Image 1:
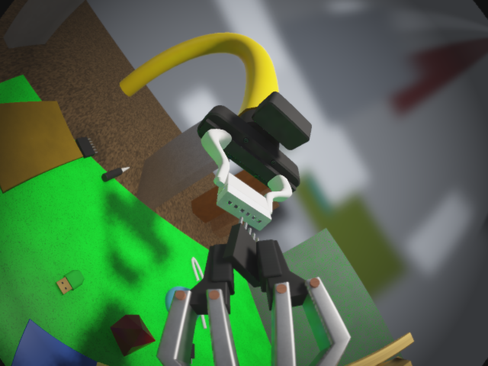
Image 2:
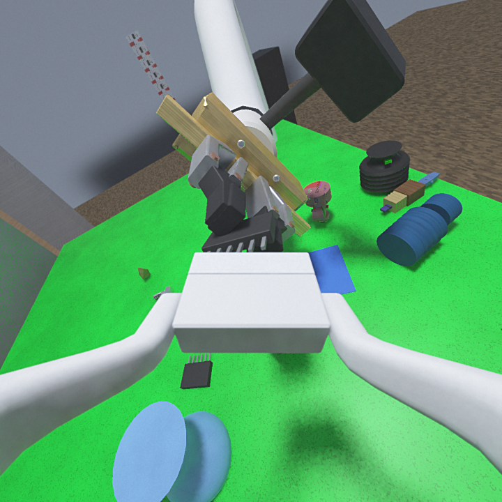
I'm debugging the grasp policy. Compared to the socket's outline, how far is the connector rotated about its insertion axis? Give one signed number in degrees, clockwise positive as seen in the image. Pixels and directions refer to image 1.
20°

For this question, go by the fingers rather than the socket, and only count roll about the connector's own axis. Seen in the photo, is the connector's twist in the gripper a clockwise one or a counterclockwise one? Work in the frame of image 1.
It's a counterclockwise twist.

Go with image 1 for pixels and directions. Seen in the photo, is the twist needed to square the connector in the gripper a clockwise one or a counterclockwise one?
It's a clockwise twist.

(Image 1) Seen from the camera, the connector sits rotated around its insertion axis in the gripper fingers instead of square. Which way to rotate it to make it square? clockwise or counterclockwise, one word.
clockwise

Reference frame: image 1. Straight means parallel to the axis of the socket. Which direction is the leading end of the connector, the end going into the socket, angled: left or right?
right

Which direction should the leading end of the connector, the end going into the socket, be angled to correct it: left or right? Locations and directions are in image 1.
left

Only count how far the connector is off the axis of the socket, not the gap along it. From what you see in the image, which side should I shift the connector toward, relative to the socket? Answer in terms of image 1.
The left

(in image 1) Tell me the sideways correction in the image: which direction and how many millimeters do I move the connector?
Left, 3.0 mm

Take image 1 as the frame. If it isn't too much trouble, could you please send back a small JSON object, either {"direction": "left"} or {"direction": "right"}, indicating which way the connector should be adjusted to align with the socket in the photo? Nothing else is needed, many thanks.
{"direction": "left"}

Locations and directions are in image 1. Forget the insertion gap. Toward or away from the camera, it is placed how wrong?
Too far away from the camera

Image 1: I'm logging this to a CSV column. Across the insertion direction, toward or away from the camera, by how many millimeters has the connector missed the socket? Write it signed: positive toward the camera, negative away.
-7.7
